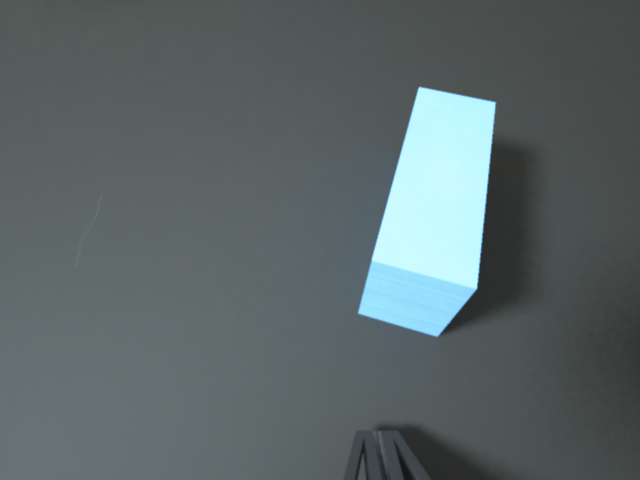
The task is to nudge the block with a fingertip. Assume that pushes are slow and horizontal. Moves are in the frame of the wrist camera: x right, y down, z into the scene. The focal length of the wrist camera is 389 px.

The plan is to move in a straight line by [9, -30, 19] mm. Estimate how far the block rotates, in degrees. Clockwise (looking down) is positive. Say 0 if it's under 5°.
0
